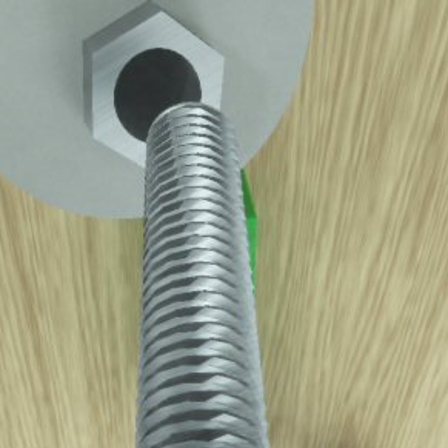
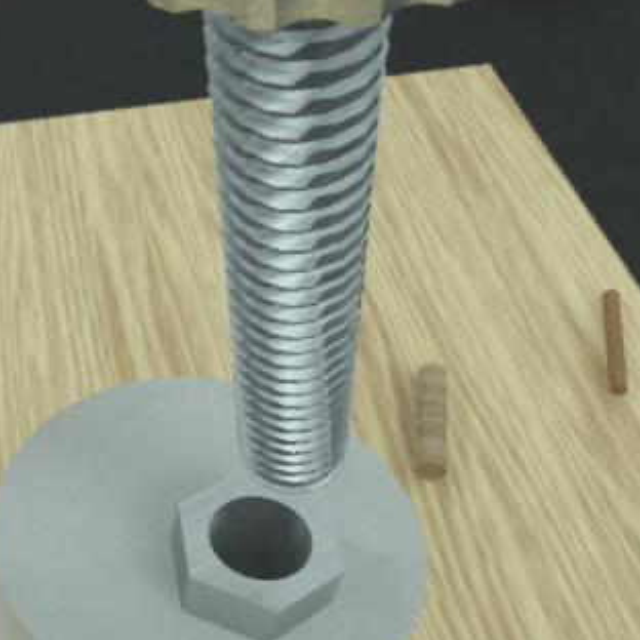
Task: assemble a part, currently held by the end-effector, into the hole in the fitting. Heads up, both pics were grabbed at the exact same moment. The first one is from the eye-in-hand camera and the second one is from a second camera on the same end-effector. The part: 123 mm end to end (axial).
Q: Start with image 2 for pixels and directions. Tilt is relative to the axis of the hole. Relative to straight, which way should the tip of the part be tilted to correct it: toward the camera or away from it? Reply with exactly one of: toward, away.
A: toward

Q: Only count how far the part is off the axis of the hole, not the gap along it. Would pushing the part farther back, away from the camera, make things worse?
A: No

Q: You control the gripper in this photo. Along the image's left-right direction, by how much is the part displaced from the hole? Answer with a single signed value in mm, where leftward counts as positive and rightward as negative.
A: -1 mm

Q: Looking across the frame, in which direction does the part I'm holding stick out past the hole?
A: To the right.

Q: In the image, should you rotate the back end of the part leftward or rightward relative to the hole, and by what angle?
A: Rightward, 8.4°

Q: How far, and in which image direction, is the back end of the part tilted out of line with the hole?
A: 8.4° to the left
